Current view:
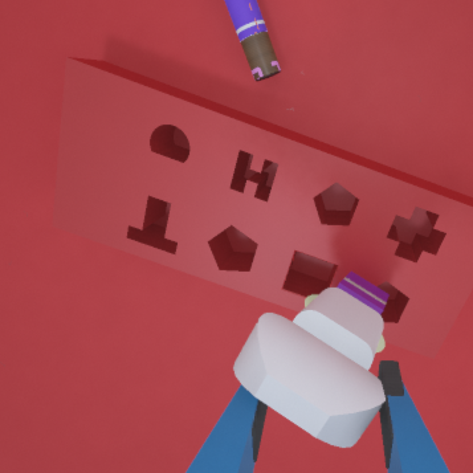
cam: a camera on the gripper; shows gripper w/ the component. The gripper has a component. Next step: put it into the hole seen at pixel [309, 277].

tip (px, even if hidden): (359, 300)
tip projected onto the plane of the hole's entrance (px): (359, 297)

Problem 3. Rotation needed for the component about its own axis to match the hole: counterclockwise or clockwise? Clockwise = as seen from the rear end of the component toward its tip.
counterclockwise
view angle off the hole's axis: 24 deg

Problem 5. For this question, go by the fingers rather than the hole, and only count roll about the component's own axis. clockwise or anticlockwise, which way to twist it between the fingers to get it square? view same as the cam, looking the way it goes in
anticlockwise

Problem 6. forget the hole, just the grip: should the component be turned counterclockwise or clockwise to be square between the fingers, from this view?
counterclockwise
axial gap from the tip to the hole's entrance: 3 mm

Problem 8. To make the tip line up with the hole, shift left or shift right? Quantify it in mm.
left, 21 mm

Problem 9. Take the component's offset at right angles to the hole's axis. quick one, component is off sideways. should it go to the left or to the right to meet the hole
to the left

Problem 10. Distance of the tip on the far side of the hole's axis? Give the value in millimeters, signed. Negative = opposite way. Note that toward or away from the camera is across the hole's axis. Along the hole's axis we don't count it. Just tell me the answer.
5

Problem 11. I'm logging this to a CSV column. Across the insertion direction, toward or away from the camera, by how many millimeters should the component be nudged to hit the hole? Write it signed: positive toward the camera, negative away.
5
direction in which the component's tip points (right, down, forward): [0.23, -0.18, 0.96]

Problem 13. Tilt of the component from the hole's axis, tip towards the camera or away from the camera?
away

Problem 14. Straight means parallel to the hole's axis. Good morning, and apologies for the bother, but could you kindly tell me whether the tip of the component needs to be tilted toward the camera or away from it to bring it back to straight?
Toward

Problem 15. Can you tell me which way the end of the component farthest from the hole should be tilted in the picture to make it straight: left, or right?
Right
